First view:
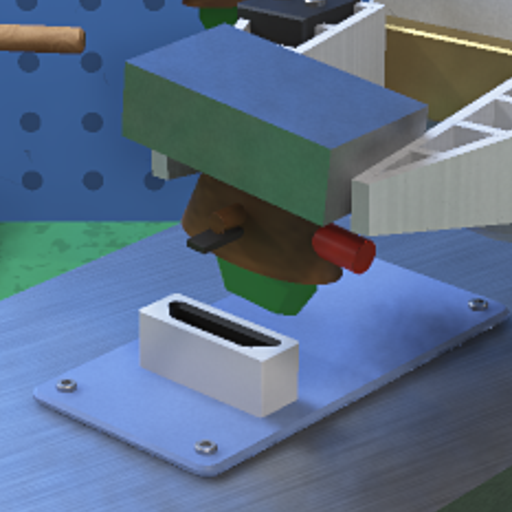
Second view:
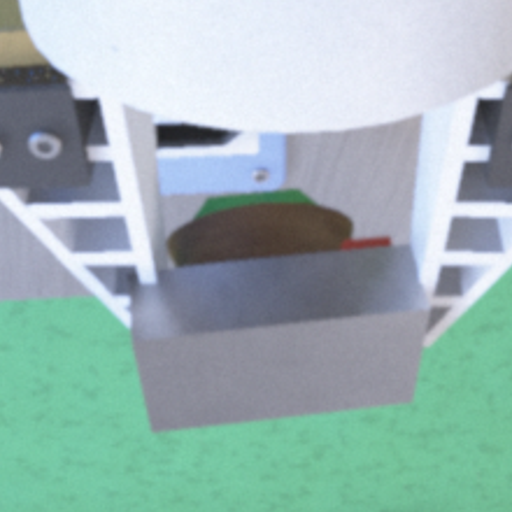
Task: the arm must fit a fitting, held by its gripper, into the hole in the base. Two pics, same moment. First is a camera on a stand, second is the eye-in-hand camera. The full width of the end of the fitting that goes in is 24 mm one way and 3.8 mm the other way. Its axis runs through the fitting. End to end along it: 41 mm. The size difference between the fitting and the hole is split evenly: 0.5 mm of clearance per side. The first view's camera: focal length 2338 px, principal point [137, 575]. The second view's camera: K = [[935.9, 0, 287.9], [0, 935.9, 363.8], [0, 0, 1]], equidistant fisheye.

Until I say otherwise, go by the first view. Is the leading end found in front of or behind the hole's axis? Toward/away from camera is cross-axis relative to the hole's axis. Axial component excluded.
in front
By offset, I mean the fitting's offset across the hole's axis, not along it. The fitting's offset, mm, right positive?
7 mm
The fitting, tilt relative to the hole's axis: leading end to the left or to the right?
left
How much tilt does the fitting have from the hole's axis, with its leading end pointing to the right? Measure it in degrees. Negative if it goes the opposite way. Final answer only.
-3.3
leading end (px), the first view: [255, 299]
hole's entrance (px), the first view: [218, 326]
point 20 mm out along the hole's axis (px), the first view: [219, 225]
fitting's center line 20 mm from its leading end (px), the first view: [265, 197]
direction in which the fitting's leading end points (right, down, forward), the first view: [-0.05, 0.81, 0.58]
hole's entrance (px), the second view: [176, 135]
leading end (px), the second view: [253, 197]
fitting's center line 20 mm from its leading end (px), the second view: [266, 276]
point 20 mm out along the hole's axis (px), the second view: [173, 207]
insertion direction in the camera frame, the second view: [-0.06, -0.80, 0.59]
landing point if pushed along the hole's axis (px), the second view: [251, 156]
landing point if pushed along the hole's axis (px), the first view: [254, 360]
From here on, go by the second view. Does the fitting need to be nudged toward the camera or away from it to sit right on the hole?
Toward it
